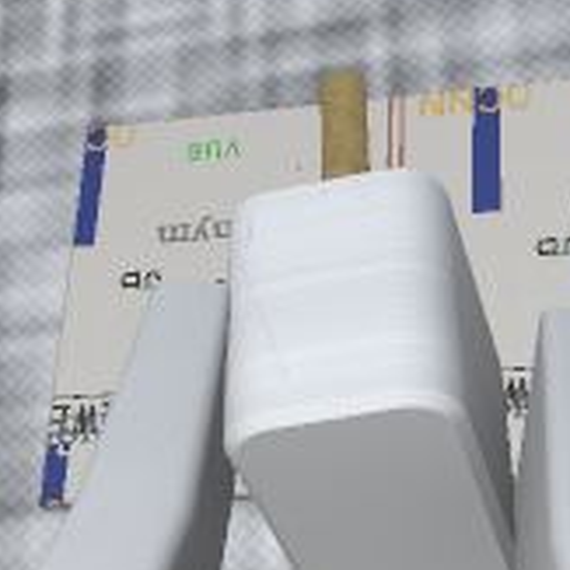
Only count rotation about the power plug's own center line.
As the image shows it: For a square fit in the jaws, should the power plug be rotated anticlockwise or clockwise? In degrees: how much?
16 degrees clockwise
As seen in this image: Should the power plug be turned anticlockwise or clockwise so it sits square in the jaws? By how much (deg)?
16 degrees clockwise
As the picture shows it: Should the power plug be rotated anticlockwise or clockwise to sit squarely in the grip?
clockwise
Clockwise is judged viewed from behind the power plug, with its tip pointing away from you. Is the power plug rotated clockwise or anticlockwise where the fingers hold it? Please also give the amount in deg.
16 degrees anticlockwise
